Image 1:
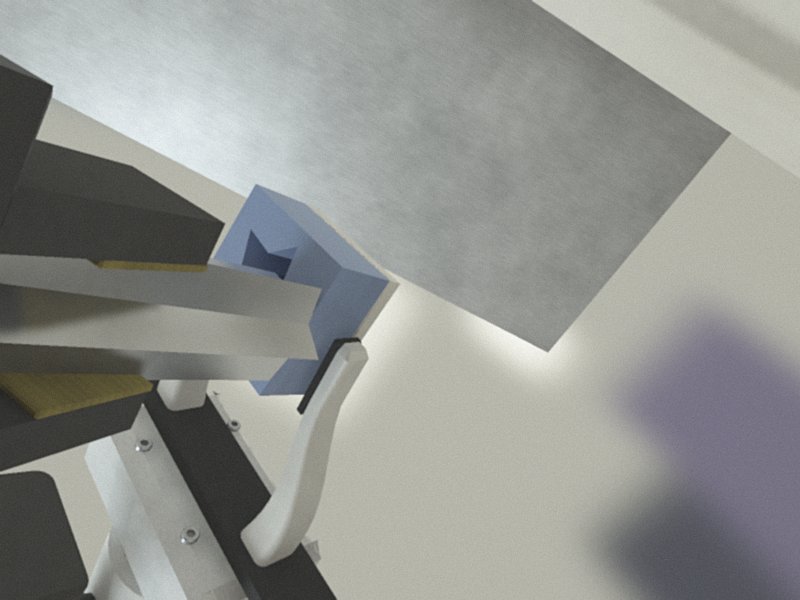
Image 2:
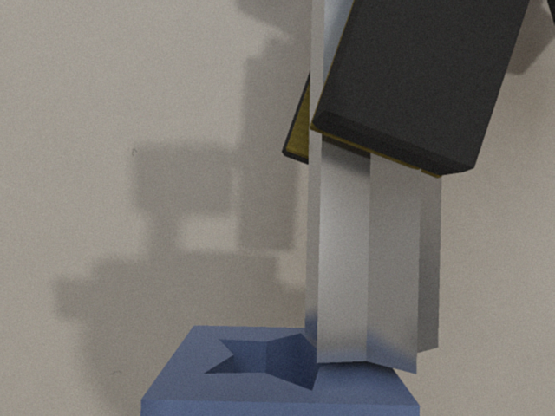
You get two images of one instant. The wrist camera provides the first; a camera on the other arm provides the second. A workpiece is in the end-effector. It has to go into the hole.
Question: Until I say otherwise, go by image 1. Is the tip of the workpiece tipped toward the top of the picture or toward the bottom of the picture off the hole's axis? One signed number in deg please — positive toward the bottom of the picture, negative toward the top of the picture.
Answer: 0.0
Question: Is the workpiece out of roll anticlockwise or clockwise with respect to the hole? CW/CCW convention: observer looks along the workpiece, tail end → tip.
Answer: Anticlockwise
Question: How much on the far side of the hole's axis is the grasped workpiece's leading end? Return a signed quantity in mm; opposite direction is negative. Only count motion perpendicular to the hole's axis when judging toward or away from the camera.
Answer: -13.5
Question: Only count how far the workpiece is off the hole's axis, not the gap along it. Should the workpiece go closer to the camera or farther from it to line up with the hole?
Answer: Farther
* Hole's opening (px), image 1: x=257, y=285
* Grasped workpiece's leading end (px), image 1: x=284, y=325
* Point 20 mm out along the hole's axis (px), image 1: x=184, y=270
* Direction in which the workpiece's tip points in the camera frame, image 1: [0.55, 0.13, 0.83]
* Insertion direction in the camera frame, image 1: [0.55, 0.13, 0.83]
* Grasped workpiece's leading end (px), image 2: x=367, y=347
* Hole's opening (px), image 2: x=279, y=355
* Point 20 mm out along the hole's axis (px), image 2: x=282, y=244
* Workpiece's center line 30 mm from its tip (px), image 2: x=371, y=180
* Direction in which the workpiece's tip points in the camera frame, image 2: [-0.02, 1.00, 0.00]
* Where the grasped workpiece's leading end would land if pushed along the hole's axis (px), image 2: x=367, y=358
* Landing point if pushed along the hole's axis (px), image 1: x=291, y=326
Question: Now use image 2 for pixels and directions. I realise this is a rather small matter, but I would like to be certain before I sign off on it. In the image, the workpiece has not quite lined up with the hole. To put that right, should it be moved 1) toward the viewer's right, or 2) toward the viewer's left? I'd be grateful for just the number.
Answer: 2
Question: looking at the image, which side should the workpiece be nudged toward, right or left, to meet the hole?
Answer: left
